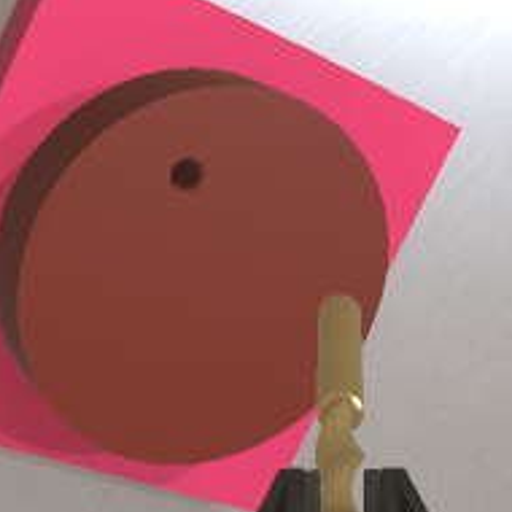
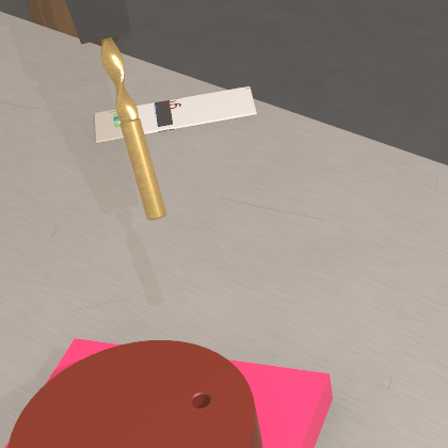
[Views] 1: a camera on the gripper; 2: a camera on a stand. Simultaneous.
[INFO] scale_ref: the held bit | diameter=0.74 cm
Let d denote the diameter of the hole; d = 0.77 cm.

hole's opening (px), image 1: [186, 175]
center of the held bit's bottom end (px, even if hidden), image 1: [339, 311]
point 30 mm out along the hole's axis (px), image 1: [240, 210]
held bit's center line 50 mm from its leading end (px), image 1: [340, 457]
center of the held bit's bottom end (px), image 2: [157, 217]
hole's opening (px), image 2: [200, 400]
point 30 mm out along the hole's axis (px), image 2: [188, 349]
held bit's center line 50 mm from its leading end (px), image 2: [119, 86]
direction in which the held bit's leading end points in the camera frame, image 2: [0.22, 0.95, 0.21]
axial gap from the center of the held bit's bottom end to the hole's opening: 91.1 mm
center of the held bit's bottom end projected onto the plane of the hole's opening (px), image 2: [198, 385]
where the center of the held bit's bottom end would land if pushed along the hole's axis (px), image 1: [151, 181]
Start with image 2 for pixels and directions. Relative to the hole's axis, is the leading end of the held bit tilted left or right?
right
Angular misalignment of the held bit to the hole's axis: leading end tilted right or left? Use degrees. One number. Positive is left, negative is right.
-2
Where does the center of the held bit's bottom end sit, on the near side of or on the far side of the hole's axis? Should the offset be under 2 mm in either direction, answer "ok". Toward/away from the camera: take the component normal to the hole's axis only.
far side
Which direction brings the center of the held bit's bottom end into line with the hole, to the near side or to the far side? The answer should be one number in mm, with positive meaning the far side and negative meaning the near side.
-8.7
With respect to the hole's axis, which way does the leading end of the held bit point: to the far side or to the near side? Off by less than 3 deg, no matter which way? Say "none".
near side
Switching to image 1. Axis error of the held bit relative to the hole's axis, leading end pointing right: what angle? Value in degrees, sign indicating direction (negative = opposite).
28
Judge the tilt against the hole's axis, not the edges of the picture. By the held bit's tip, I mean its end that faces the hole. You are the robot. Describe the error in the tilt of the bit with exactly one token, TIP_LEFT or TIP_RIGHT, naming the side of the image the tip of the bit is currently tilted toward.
TIP_RIGHT
